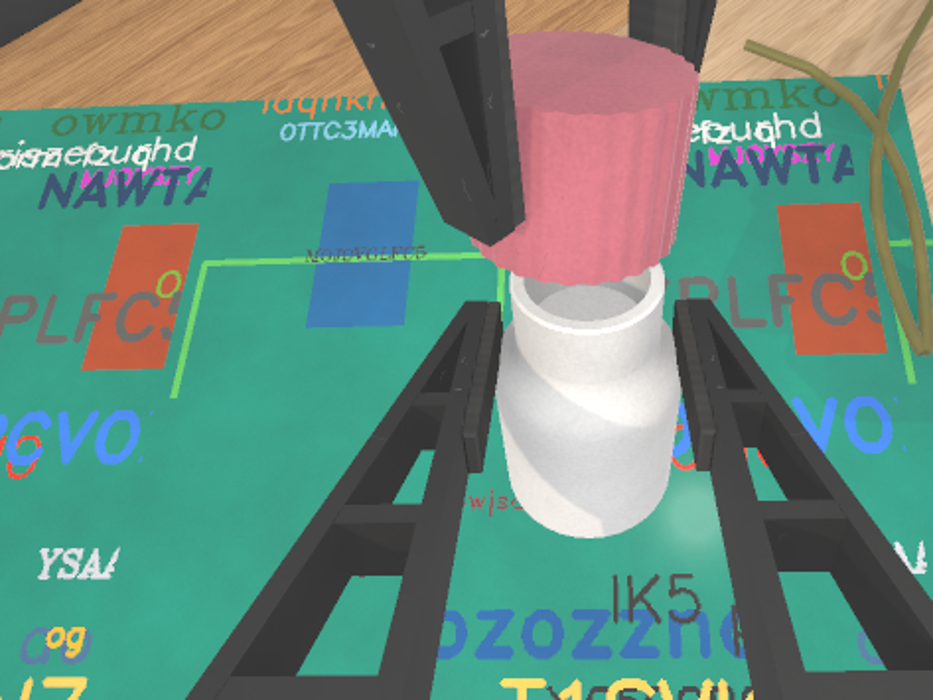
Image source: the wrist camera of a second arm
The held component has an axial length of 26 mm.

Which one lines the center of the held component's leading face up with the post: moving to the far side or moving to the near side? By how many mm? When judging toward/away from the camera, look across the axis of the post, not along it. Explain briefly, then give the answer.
Leading end at [572, 224], post at [587, 275]
Gap along the axis ≈ 11.6 mm
Pushed straight on, it lands at [573, 276]
Its miss has a component of 0.7 px to the near side
Scale that way ≈ 3.75 px/mm
Offset = 0.7 / 3.75 = 0.2 mm
Final answer: 0.2 mm to the far side

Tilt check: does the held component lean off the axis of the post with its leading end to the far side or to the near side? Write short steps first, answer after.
Leading end at [572, 224]
20 mm back along its center line: [577, 107]
If it were straight, that would be at [568, 113]
The difference has a component of 7.0 px to the far side
At about 3.37 px/mm, that's 7.0 / 3.37 = 2.1 mm
Its tail end leans asin(2.1 / 20) = 6° that way, so its leading end points to the near side
Final answer: Near side

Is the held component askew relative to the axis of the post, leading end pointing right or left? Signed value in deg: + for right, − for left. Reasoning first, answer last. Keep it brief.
Leading end at [572, 224]
20 mm back along its center line: [577, 107]
If it were straight, that would be at [568, 113]
The difference has a component of 8.5 px right
At about 6.86 px/mm, that's 8.5 / 6.86 = 1.2 mm
Its tail end leans asin(1.2 / 20) = 3° that way, so its leading end points left
Final answer: -3

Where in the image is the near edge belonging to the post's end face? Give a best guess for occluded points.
[588, 329]

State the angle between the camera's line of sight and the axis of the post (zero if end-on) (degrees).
48

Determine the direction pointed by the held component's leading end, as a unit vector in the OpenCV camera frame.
[-0.05, 0.78, 0.62]

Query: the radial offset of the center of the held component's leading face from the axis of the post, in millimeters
2.4
